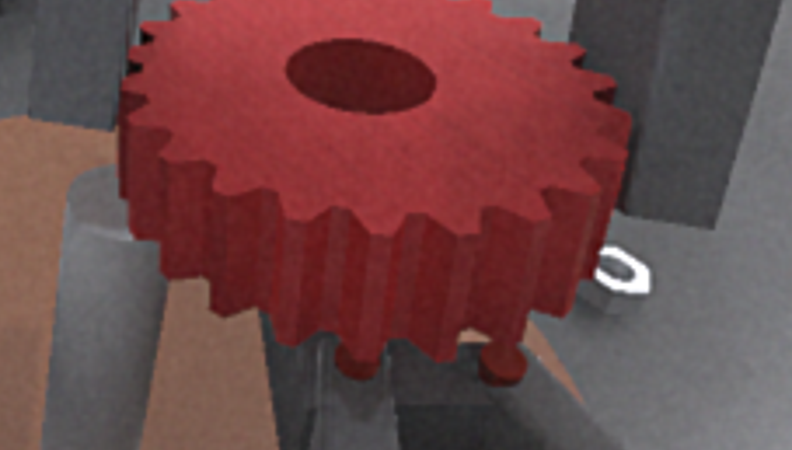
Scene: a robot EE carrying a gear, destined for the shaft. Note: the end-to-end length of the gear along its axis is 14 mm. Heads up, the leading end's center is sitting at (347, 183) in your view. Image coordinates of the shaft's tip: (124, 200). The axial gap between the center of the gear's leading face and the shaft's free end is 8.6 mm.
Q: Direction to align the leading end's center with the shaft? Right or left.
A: Left
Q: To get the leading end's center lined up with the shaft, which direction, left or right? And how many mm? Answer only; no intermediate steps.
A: Left, 24.4 mm
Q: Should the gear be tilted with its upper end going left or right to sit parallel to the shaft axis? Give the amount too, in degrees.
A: Right, 7.3°
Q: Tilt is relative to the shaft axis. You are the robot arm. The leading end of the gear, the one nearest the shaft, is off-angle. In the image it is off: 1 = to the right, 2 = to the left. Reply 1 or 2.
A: 1
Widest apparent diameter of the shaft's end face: 117 px
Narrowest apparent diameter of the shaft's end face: 75 px
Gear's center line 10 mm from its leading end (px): (356, 107)
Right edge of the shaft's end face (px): (181, 214)
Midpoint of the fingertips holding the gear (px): (346, 147)
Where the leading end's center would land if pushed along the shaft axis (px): (331, 242)
